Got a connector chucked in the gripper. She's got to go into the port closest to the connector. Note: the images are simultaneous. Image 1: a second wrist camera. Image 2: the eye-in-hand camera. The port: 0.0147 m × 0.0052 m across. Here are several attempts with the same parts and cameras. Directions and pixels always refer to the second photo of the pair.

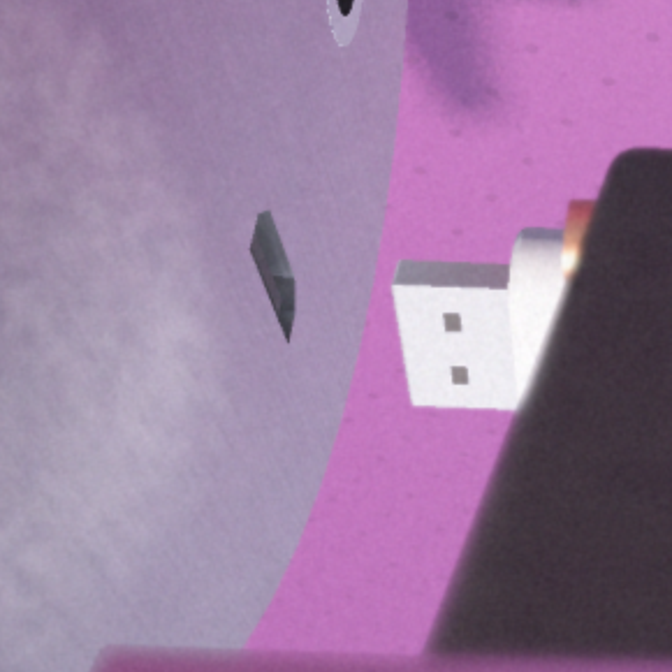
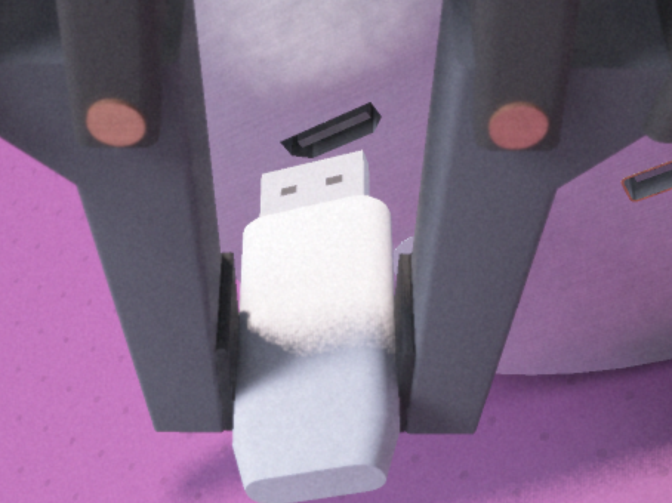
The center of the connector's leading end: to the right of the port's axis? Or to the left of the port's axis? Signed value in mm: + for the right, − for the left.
-2.3
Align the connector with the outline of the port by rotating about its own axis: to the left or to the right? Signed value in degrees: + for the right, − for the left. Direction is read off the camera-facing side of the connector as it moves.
-12
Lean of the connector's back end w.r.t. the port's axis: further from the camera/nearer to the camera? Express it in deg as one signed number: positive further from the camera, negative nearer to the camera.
0
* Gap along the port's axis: 11.1 mm

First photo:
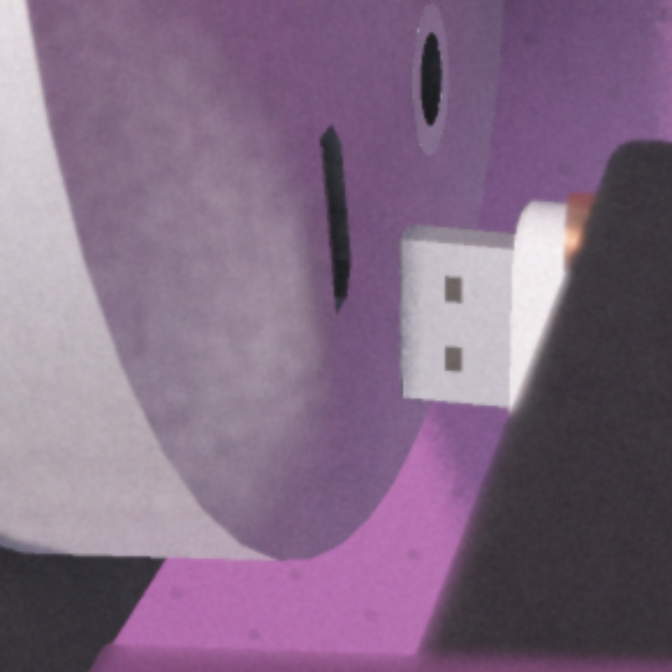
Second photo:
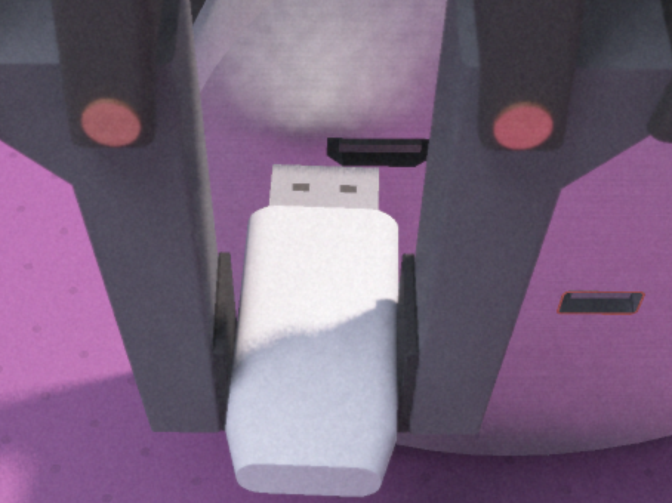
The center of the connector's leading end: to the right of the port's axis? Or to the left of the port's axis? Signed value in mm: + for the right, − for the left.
-7.5
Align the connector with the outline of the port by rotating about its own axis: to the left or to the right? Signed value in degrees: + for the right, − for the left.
+2
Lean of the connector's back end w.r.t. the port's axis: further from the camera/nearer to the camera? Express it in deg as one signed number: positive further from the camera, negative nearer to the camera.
-1
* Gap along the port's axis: 4.9 mm
